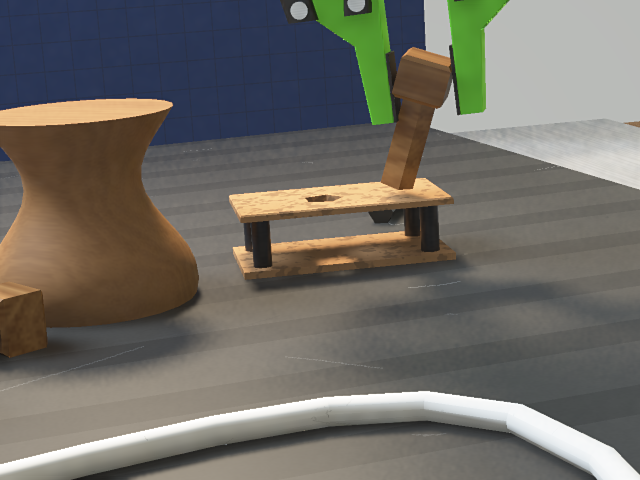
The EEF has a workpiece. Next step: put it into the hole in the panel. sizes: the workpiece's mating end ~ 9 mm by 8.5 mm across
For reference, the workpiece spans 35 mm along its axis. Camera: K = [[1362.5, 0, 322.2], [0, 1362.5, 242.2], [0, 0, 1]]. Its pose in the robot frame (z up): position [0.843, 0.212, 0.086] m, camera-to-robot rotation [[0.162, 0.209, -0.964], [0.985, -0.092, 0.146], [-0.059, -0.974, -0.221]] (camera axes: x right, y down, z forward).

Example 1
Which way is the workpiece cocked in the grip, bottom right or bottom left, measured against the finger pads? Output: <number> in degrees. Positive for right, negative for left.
-23
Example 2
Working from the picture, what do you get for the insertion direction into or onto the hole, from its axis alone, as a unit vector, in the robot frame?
[0.00, 0.00, -1.00]
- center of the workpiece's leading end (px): [396, 184]
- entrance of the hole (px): [323, 198]
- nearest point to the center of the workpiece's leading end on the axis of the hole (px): [322, 187]
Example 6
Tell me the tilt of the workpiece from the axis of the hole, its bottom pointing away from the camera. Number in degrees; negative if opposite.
8
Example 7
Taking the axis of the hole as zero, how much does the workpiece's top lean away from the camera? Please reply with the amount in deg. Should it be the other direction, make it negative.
-8
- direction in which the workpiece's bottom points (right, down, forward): [-0.23, 0.91, 0.35]
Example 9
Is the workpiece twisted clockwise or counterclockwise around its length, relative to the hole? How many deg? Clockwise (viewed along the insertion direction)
21° clockwise
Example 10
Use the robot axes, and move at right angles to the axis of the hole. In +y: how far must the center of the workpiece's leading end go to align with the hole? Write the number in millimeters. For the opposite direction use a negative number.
-19.3
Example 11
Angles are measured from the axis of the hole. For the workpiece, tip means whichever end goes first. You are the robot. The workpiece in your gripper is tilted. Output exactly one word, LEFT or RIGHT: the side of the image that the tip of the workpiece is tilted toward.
LEFT
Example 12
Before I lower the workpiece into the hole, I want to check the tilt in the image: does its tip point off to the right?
No
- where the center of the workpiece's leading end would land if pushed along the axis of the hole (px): [396, 194]
